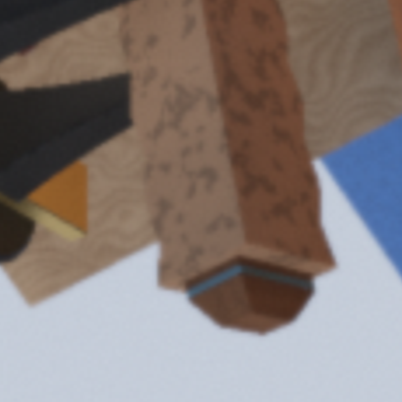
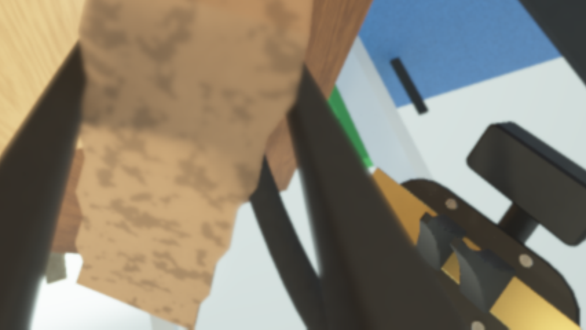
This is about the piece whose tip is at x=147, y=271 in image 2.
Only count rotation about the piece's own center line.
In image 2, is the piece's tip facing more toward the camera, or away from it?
away
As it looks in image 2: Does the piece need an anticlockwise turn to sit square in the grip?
yes
